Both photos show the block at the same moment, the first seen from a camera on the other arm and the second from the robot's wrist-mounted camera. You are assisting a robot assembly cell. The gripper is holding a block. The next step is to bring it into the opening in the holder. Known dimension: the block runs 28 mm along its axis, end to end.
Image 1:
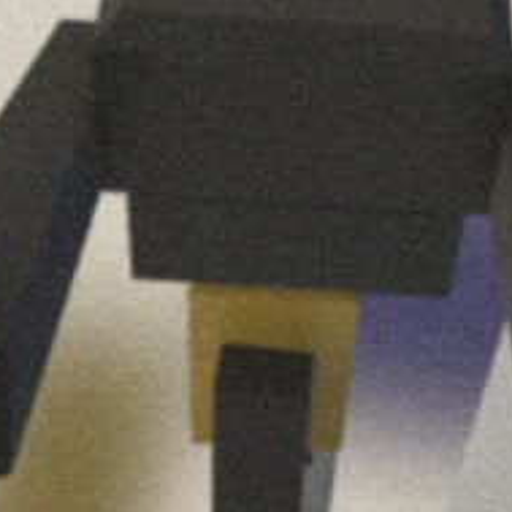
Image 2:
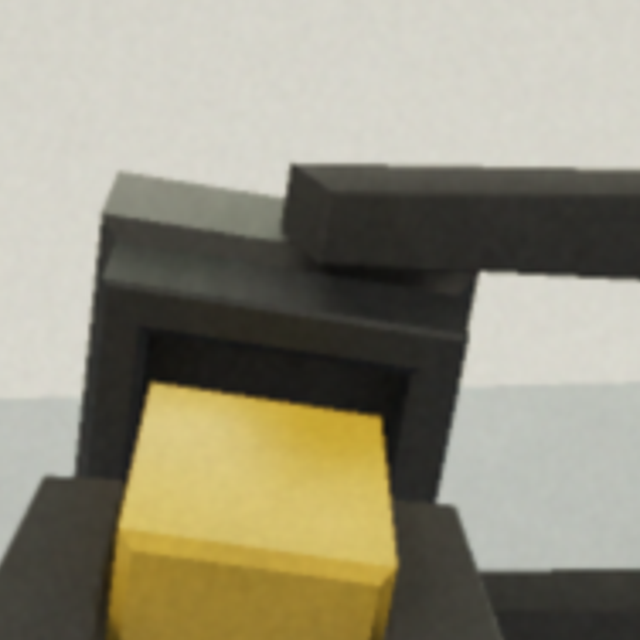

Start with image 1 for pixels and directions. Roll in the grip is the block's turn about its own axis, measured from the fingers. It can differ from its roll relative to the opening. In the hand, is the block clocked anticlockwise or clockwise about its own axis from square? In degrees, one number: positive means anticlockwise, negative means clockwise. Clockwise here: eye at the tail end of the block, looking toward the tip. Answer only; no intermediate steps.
-4

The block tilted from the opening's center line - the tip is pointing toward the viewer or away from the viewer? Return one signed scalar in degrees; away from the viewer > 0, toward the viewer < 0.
0

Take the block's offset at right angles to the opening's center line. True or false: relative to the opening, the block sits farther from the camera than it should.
True

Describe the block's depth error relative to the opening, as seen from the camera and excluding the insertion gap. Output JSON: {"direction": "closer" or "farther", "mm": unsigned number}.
{"direction": "farther", "mm": 0.9}

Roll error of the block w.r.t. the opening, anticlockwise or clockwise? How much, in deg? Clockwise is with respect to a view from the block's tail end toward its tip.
0°
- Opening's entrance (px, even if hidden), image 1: (298, 174)
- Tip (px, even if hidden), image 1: (278, 226)
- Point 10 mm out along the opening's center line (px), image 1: (294, 244)
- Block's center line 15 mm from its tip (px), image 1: (274, 320)
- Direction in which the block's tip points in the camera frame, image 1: [0.09, -0.66, -0.74]
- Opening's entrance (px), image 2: (261, 481)
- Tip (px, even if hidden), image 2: (250, 502)
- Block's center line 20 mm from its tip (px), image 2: (242, 622)
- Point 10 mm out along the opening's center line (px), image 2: (259, 532)
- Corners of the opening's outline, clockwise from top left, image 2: (147, 337), (411, 377), (367, 615), (119, 580)
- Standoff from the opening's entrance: 8.6 mm
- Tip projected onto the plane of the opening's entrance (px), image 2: (253, 460)
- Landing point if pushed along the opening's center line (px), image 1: (281, 166)

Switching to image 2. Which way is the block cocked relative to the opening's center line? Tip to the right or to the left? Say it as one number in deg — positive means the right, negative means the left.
0

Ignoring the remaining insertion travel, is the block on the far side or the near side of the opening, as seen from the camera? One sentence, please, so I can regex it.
It is on the near side.
